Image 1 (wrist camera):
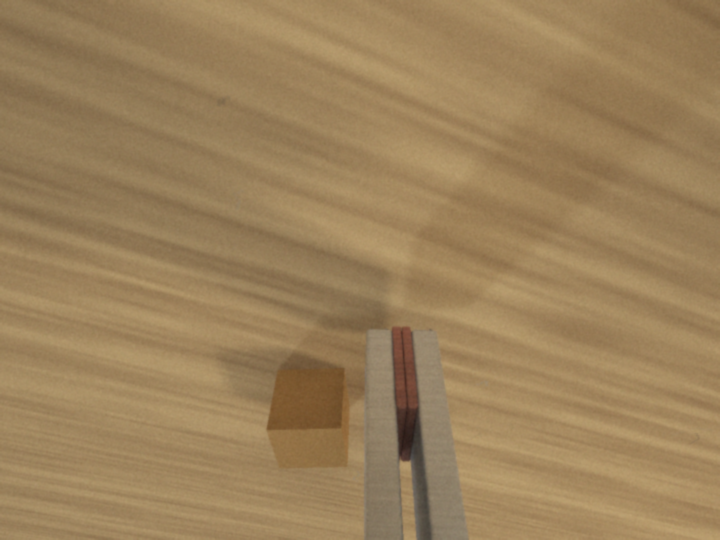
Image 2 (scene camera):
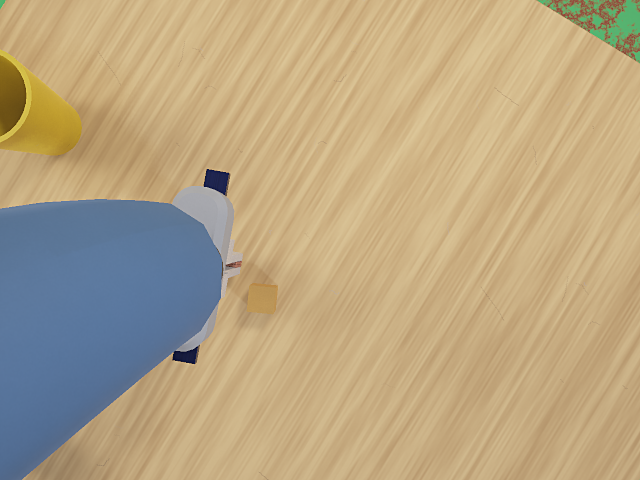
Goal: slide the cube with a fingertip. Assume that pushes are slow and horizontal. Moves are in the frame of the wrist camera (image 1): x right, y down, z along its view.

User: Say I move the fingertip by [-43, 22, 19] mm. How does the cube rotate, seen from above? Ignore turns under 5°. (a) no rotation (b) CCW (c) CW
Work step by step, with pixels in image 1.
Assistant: The push goes from [398, 355] to [254, 415].
In image 1, it goes mostly left.
The center of mass is at [312, 417]. Projected to the push's height, it's at [311, 424].
The push's line passes above the center of mass.
Pushing left, above the center of mass, turns it counterclockwise.
Answer: b

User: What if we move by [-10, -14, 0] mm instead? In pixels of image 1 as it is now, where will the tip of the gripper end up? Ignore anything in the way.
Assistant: [360, 303]
